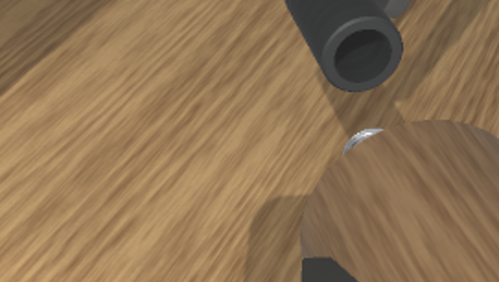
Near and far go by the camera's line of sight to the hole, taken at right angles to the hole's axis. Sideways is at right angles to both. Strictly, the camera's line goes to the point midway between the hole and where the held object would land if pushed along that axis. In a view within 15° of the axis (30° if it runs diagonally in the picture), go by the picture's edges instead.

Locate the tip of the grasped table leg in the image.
(370, 154)
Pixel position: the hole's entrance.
(362, 56)
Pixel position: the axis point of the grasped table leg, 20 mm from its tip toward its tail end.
(412, 221)
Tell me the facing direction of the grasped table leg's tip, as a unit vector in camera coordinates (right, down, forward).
[0.03, -0.52, 0.85]
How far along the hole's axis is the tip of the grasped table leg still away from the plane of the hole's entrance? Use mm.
23.2 mm
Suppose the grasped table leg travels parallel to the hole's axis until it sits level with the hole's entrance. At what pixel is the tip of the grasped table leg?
(328, 79)
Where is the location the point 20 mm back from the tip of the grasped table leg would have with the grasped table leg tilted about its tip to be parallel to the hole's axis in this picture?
(415, 235)
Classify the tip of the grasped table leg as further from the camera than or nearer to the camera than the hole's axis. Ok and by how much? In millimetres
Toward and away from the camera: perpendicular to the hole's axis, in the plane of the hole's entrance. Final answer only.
0.3 mm further
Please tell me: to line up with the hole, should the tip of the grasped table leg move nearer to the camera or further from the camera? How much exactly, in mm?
0.3 mm nearer
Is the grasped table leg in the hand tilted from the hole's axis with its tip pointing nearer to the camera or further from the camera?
Further
